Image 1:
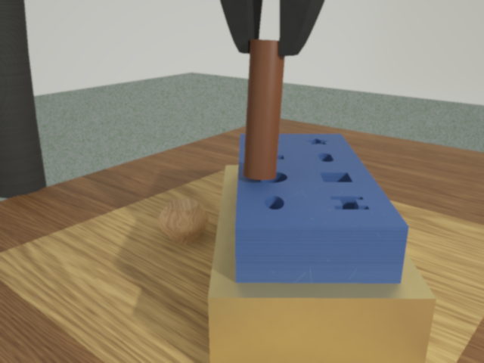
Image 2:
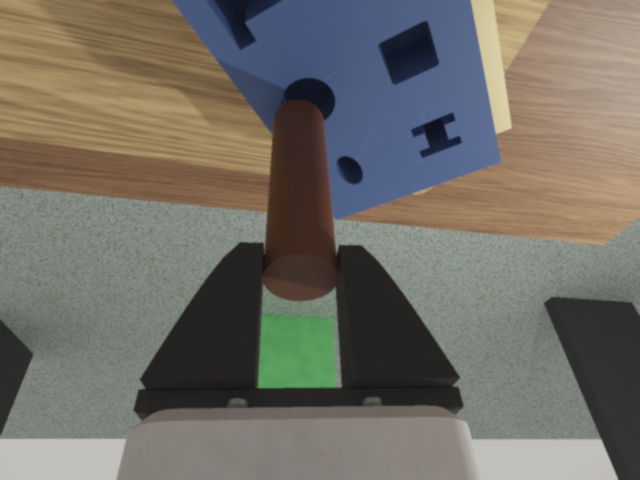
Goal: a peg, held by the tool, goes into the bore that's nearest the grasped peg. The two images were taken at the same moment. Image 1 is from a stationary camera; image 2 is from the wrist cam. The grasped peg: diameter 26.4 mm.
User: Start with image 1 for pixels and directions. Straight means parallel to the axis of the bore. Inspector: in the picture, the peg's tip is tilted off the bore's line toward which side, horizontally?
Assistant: Left

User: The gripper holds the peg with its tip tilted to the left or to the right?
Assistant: The tip is tilted to the left.

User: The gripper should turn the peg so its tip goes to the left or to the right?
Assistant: So the tip goes to the right.

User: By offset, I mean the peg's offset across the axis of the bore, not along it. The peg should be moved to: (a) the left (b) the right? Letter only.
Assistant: b

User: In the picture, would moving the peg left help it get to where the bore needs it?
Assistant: No

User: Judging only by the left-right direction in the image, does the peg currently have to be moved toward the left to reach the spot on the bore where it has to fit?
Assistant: No

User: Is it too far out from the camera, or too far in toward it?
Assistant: Too far in toward the camera, 7 mm.

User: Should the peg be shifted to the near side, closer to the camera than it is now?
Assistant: No

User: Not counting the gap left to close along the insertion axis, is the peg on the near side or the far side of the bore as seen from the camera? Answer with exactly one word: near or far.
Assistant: near

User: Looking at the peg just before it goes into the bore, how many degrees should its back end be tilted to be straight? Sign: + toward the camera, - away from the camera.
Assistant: +5.5°
